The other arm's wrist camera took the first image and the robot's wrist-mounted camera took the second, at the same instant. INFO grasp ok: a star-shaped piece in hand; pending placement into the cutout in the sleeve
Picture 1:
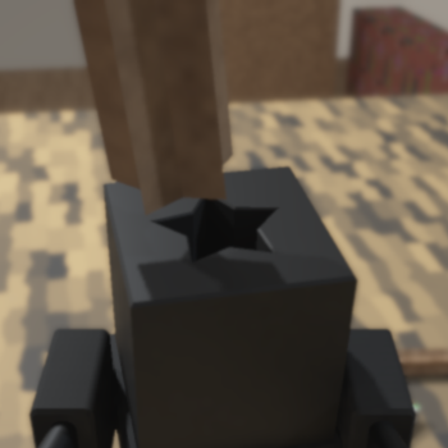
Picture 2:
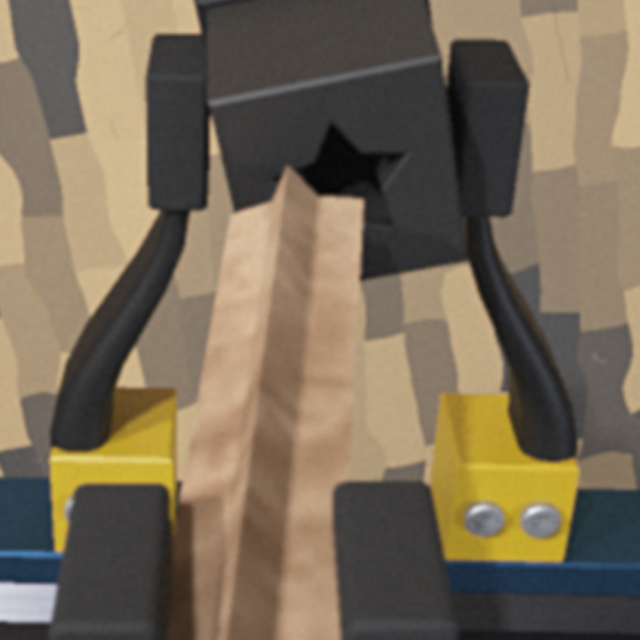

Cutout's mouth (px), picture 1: [220, 225]
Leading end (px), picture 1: [176, 177]
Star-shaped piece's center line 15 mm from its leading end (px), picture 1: [156, 49]
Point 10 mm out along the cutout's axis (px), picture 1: [222, 148]
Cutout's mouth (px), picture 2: [342, 186]
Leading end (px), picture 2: [299, 225]
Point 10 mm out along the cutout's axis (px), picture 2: [350, 232]
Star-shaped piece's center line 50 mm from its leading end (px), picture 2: [261, 570]
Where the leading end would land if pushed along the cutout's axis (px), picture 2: [296, 194]
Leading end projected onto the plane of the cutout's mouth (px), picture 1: [177, 229]

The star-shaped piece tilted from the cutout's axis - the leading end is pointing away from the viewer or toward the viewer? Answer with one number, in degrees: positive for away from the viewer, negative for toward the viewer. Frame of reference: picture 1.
3

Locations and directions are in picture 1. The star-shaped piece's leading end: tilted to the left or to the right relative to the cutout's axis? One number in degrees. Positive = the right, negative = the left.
6

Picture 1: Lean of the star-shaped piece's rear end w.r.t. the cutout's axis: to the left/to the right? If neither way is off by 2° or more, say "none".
Left

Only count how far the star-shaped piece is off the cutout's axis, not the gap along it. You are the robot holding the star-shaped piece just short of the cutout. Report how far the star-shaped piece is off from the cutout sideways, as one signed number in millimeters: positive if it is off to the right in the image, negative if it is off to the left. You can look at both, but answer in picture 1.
-5.1 mm

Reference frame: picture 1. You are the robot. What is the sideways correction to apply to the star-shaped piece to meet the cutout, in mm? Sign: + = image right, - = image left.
+5.1 mm

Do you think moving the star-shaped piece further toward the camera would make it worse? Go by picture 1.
Yes
